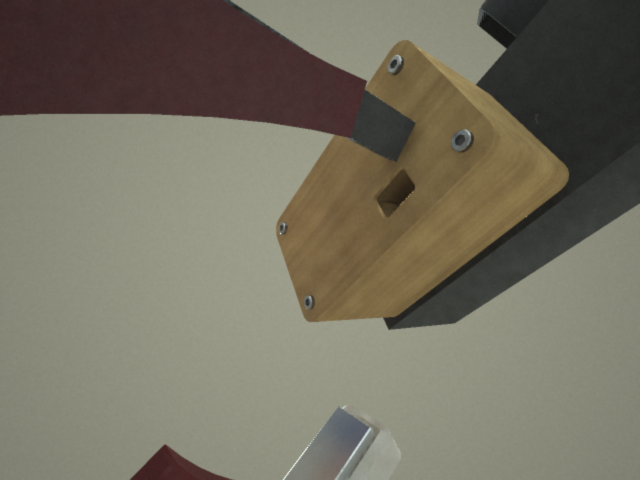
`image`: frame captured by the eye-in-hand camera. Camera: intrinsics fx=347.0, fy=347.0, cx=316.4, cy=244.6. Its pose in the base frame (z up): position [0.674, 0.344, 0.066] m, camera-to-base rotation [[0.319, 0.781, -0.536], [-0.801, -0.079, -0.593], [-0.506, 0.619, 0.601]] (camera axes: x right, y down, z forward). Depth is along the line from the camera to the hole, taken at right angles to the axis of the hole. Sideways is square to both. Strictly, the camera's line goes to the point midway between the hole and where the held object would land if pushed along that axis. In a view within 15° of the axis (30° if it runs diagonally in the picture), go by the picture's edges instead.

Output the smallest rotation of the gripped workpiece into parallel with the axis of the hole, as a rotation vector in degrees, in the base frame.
[4, 0, -8]
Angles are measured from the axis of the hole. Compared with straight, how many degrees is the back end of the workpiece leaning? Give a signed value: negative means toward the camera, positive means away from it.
+5°
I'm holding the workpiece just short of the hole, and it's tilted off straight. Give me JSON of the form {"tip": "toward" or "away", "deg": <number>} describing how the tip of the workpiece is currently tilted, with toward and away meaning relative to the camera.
{"tip": "toward", "deg": 5}
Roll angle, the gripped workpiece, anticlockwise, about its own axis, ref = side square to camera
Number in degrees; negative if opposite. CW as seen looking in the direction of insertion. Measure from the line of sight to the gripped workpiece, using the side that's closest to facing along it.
9
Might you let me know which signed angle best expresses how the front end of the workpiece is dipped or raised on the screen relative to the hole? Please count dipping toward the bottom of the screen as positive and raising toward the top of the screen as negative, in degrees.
+7°
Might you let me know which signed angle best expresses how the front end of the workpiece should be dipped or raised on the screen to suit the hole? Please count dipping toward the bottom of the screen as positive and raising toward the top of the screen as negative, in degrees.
-7°
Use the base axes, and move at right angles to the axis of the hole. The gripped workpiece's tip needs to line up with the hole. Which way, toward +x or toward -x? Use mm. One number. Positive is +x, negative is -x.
8
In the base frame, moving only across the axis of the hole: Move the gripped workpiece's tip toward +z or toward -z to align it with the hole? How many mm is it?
9 mm +z
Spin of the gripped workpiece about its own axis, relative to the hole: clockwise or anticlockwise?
Anticlockwise
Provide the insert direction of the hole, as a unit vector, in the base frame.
[0.00, -1.00, 0.00]
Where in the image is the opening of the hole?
(393, 193)
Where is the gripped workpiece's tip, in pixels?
(398, 140)
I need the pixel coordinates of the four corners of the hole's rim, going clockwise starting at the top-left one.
(401, 167), (414, 187), (385, 218), (374, 198)
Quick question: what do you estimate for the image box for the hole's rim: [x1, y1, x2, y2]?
[374, 167, 414, 218]
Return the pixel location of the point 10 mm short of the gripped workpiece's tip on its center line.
(366, 121)
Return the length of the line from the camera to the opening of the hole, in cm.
8.3 cm
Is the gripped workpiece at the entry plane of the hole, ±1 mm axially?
Yes
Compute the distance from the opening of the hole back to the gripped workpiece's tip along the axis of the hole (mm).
1
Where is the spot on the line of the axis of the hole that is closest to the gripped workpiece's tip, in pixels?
(390, 192)
